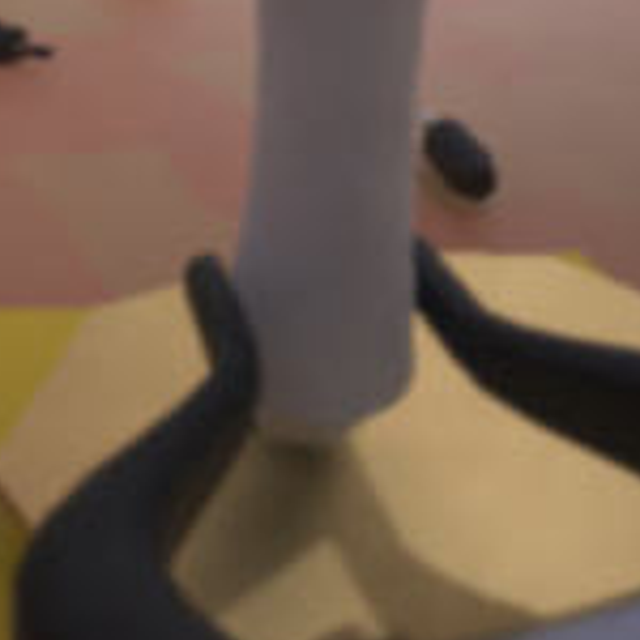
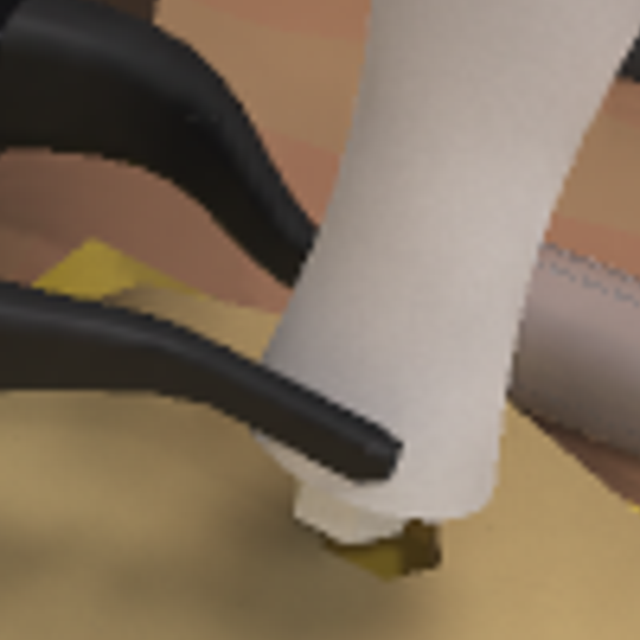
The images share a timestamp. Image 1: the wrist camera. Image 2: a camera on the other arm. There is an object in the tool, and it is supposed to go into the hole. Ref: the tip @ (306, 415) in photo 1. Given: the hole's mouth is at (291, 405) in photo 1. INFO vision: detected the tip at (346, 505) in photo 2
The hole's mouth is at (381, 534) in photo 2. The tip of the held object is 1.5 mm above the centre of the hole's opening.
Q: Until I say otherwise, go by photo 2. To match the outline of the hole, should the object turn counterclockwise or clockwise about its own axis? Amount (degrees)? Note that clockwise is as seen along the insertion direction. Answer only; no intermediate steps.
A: 1 deg counterclockwise
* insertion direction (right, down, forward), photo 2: [-0.13, 0.77, 0.62]
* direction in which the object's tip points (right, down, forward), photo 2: [-0.14, 0.78, 0.61]
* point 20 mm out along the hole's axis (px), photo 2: (432, 374)

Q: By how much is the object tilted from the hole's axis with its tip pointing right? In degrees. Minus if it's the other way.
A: 0

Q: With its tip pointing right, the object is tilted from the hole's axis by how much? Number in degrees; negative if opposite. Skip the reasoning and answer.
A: 0
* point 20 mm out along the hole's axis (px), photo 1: (310, 247)

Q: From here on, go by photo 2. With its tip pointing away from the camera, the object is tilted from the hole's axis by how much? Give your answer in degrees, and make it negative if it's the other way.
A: -1
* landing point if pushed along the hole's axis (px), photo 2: (342, 517)
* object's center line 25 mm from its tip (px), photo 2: (410, 299)

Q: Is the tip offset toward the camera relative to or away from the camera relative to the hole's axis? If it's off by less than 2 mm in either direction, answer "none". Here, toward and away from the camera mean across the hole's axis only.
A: none
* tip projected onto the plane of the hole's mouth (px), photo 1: (304, 426)
